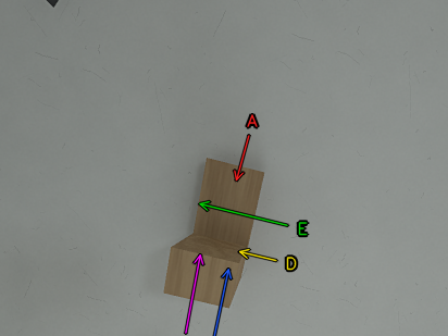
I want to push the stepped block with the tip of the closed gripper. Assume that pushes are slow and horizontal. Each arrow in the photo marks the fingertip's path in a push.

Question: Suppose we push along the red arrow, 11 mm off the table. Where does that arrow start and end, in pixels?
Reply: From [248, 135] to [236, 180]

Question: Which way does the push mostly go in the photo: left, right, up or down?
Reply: down

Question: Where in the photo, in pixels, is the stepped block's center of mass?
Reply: [217, 244]

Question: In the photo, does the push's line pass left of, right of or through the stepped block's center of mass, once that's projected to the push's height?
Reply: Through it

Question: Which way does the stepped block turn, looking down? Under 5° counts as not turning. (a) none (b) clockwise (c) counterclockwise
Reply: a
